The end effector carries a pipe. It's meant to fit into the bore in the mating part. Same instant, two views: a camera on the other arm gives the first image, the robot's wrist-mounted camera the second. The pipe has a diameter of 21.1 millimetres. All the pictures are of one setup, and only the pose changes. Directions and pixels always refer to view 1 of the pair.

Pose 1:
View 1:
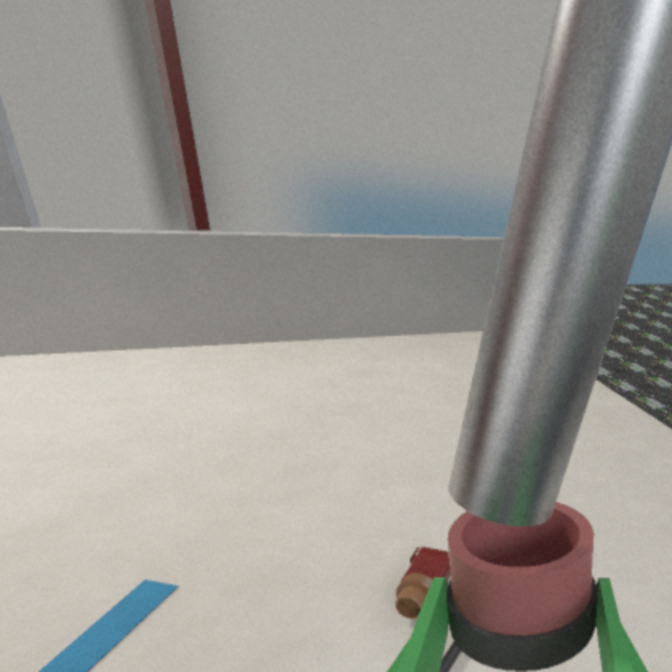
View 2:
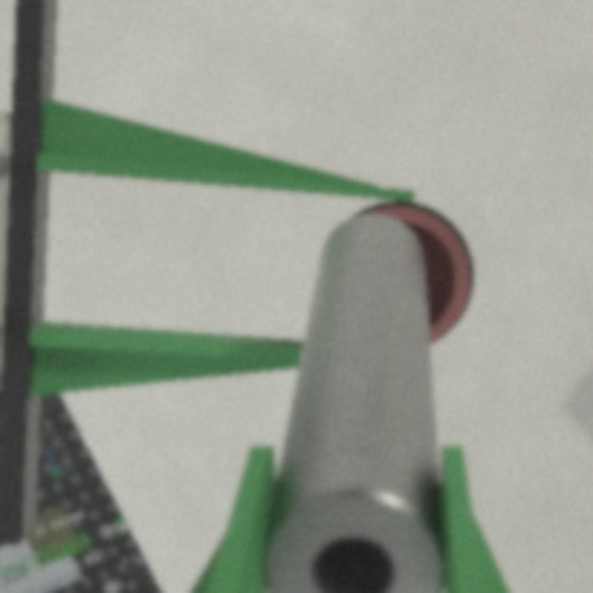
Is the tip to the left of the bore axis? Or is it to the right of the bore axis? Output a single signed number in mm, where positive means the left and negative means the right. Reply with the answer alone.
+4
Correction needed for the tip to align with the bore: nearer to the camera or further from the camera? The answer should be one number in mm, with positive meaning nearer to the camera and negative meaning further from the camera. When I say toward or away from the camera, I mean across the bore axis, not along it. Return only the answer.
-5
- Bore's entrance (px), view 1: (521, 532)
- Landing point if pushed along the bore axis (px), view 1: (503, 545)

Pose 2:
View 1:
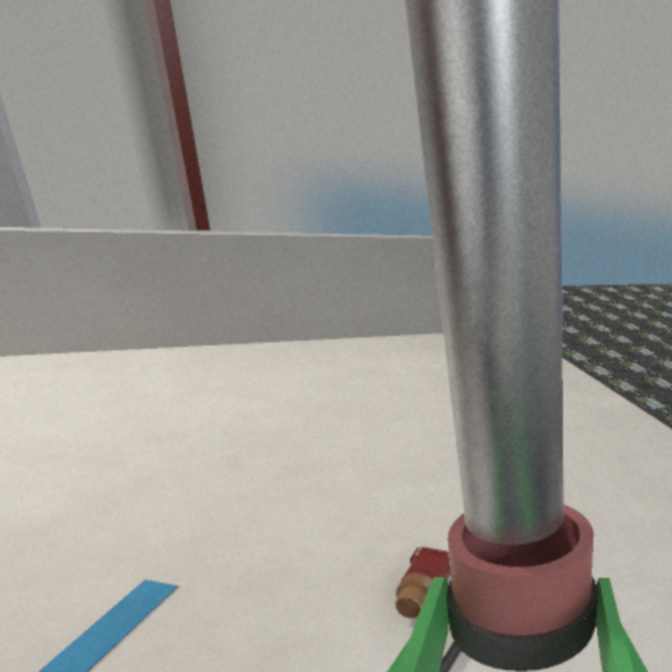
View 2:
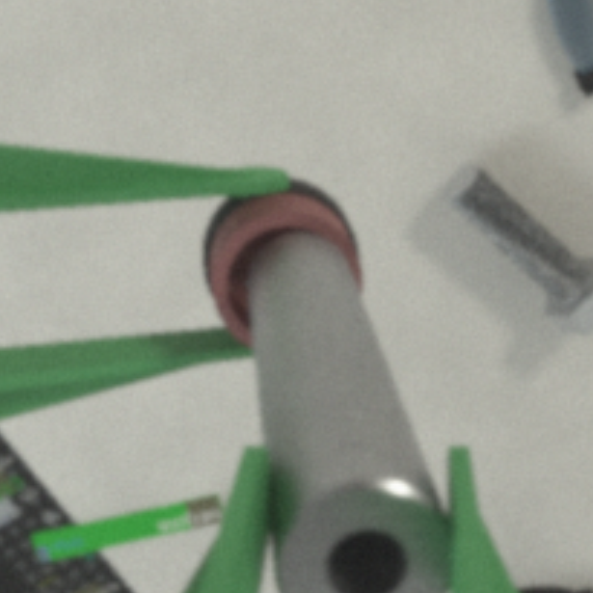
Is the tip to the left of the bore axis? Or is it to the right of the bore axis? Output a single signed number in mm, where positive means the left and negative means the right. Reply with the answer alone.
+1
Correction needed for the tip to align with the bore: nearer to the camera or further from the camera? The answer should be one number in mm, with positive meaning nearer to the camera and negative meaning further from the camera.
+2
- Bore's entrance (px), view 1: (521, 532)
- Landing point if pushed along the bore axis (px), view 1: (514, 527)

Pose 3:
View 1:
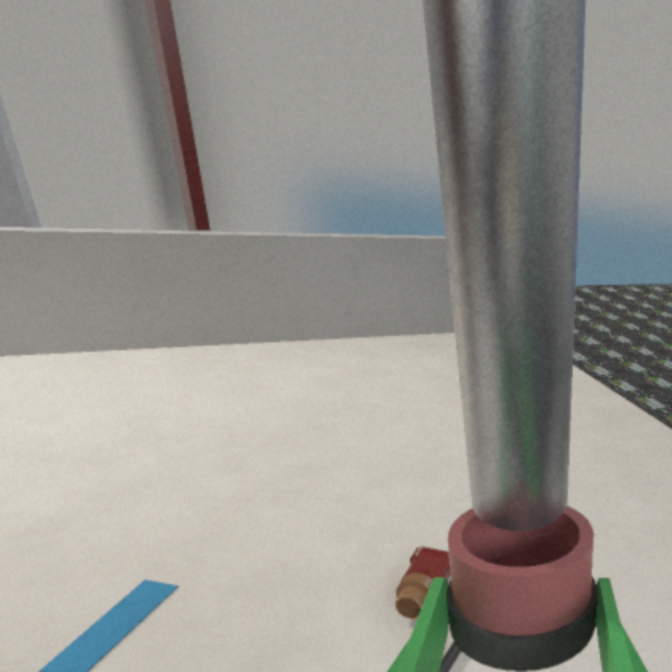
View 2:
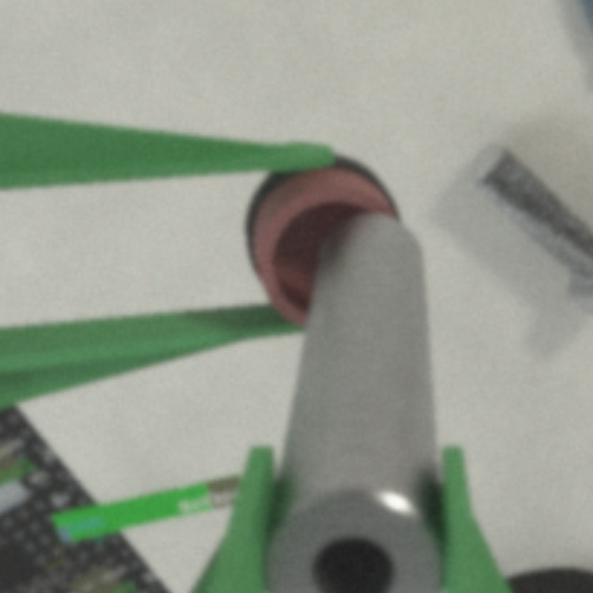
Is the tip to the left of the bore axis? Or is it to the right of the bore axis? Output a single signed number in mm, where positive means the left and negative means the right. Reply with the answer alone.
0
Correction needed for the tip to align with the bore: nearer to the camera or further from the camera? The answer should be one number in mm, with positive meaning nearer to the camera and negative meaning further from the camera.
+7
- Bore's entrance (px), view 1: (521, 532)
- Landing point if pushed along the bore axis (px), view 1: (520, 515)

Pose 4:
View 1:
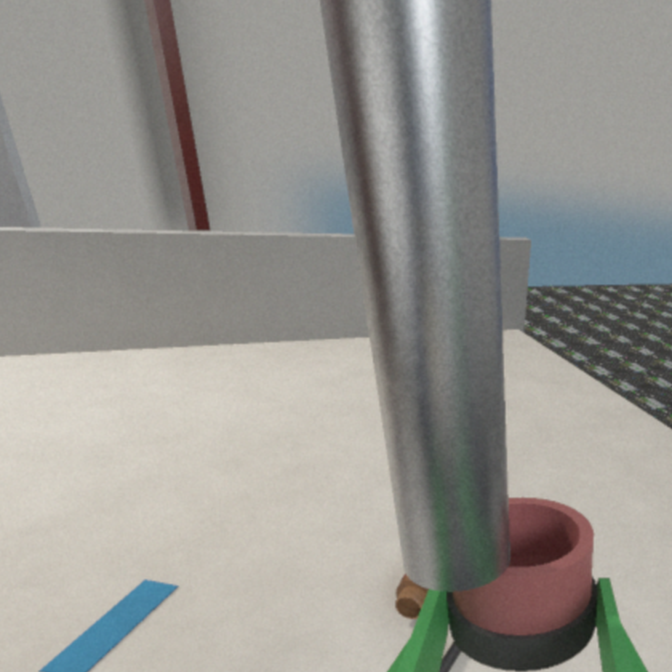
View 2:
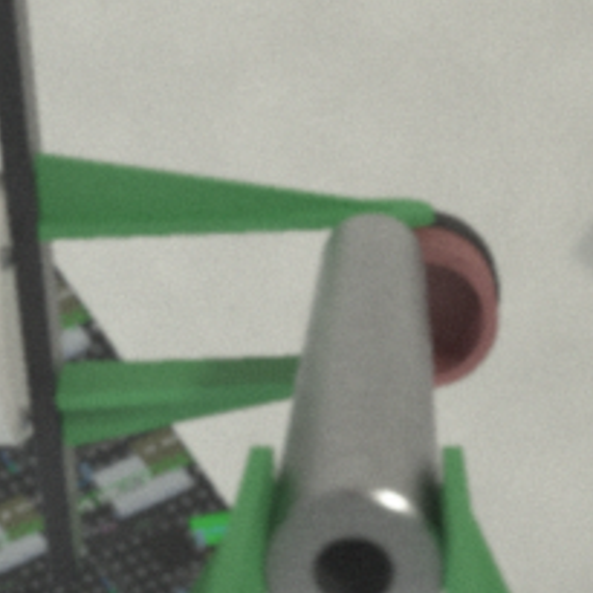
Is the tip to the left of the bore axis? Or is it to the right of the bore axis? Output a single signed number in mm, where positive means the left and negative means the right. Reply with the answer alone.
+13
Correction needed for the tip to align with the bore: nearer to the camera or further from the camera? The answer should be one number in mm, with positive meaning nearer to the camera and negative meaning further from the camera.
-10
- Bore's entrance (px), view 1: (521, 532)
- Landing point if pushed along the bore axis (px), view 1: (457, 562)

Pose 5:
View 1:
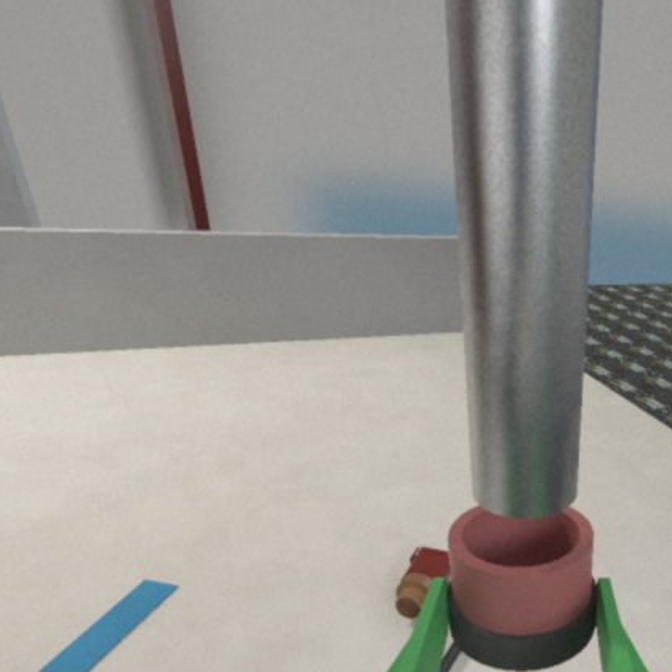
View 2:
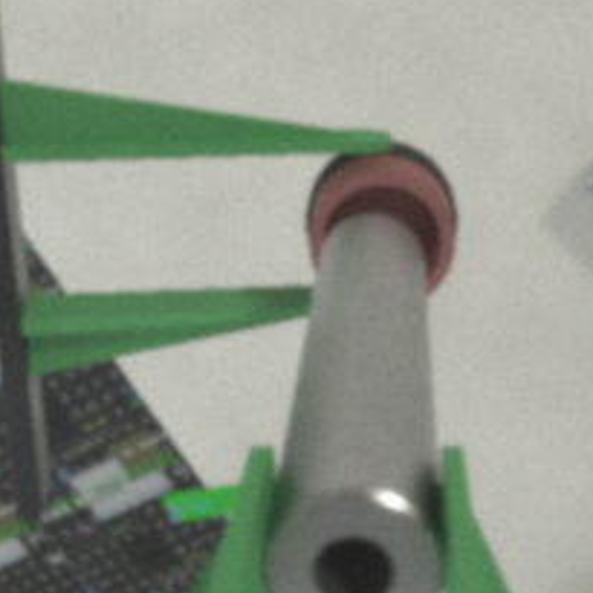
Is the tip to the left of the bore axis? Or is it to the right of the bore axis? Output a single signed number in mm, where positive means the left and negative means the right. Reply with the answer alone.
-1
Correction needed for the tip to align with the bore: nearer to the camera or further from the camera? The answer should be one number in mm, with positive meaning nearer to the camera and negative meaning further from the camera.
-2
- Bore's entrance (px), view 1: (521, 532)
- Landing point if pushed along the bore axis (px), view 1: (525, 538)

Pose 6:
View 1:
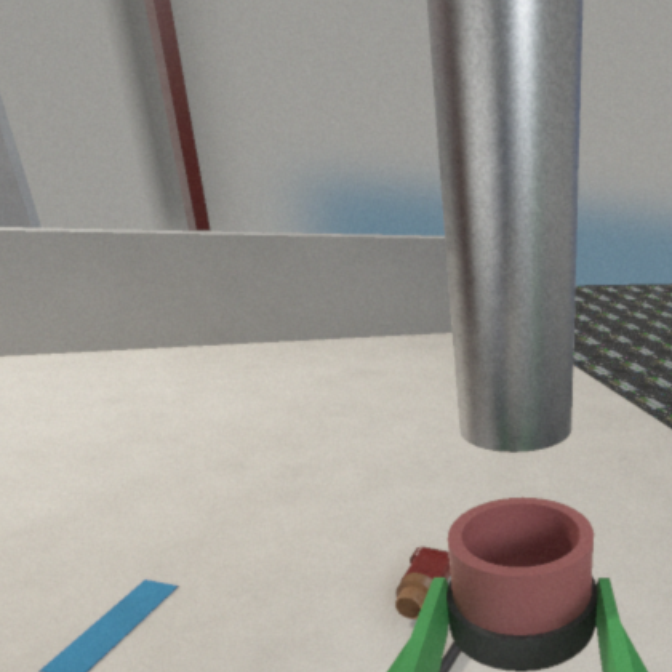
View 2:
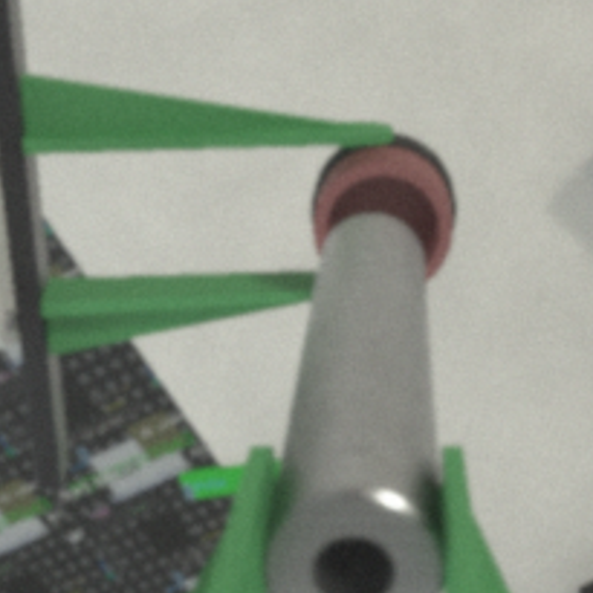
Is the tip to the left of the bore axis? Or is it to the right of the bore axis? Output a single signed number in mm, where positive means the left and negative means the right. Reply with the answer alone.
+1
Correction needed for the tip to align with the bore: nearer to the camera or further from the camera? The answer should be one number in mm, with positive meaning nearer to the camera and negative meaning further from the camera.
-2
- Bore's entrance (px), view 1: (521, 532)
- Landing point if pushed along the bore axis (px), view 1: (518, 537)
